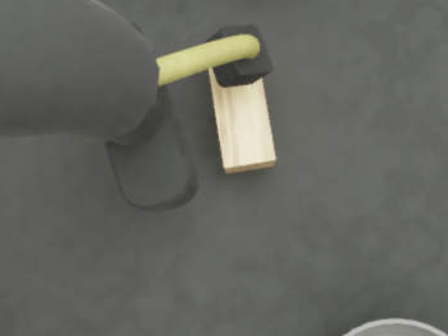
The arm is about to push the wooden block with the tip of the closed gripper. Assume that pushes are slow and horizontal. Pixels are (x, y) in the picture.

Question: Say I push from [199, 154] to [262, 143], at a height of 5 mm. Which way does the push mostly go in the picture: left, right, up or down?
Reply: right

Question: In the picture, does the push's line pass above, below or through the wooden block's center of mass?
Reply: Below it

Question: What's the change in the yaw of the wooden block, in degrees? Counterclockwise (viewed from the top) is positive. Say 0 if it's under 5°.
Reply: 47
